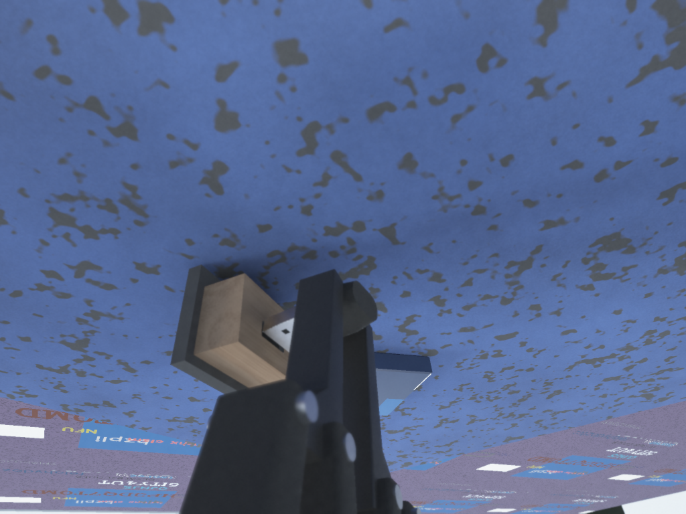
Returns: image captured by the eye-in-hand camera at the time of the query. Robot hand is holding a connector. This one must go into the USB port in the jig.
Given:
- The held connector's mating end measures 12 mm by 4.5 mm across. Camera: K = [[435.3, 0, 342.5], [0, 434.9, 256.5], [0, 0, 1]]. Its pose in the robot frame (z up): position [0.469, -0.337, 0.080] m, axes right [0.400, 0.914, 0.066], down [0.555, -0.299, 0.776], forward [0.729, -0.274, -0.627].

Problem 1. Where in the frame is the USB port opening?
(273, 337)

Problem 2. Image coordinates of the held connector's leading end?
(277, 336)

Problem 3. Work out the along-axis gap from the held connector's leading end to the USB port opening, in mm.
1.2

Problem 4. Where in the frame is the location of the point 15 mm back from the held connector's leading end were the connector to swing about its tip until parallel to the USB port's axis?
(324, 322)

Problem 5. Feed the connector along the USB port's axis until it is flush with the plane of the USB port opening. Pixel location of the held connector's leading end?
(273, 337)

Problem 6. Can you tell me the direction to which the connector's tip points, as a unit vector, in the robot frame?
[0.17, -0.98, -0.01]

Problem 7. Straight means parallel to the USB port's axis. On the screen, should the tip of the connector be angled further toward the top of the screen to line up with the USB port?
Yes

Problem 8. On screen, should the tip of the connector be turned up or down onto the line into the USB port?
up

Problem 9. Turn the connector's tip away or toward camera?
toward

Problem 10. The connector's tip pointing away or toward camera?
away

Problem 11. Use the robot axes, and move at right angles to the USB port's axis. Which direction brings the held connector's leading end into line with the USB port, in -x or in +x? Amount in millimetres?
0.0 mm

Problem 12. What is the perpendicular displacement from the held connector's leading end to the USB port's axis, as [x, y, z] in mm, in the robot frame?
[0.0, 0.0, 0.0]

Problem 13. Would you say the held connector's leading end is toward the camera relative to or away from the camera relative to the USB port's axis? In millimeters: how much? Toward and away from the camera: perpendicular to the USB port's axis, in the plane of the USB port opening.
0.0 mm

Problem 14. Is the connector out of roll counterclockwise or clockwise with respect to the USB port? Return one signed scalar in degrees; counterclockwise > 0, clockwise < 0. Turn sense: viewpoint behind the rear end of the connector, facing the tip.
-9

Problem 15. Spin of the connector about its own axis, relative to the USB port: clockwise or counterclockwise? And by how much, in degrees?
9° clockwise
